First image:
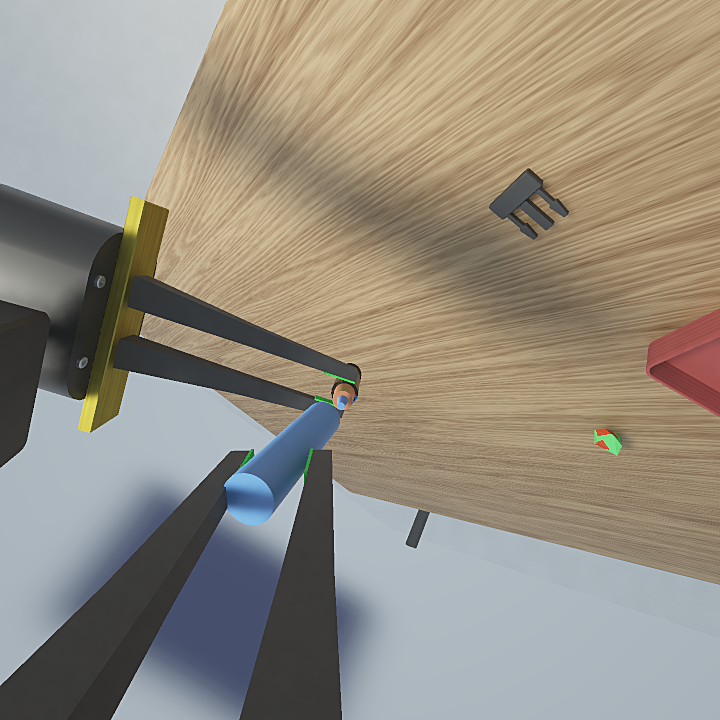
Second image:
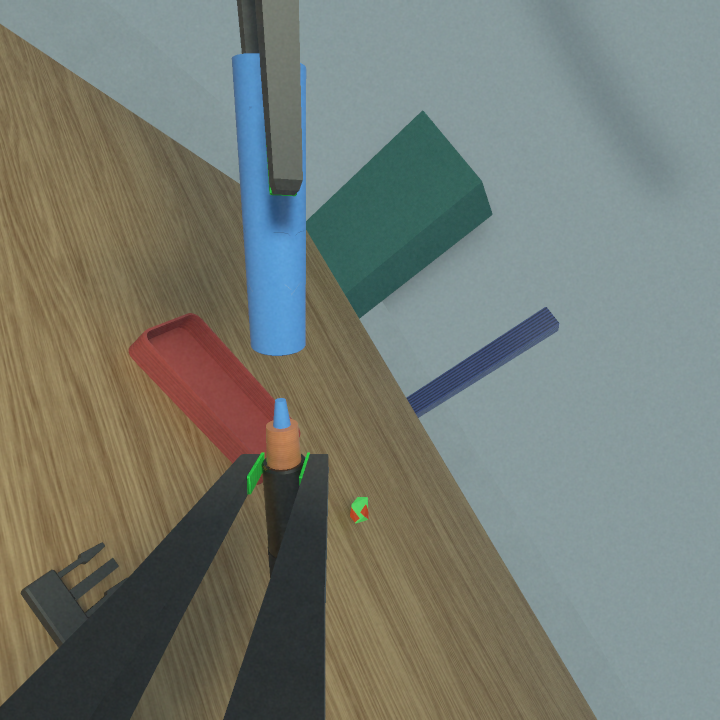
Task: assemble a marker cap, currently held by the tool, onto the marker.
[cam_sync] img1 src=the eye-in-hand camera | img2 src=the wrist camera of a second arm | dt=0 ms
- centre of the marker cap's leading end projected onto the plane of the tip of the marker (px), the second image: [282, 407]
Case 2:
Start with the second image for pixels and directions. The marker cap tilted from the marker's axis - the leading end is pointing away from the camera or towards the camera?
away
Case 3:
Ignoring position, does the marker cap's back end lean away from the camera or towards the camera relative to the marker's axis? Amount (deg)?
10° towards
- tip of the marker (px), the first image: [341, 405]
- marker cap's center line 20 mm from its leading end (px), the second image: [276, 266]
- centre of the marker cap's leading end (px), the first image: [323, 418]
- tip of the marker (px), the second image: [280, 400]
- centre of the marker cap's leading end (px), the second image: [278, 344]
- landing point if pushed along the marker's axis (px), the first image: [328, 404]
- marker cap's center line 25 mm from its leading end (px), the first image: [299, 444]
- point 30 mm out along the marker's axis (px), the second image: [273, 291]
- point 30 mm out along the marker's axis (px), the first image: [333, 432]
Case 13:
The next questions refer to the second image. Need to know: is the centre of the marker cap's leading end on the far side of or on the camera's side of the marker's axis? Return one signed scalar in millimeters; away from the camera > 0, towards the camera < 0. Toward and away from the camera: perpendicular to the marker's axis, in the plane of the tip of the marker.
-5.3
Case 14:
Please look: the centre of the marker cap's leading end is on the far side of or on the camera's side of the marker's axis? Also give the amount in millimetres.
5.3 mm to the camera's side
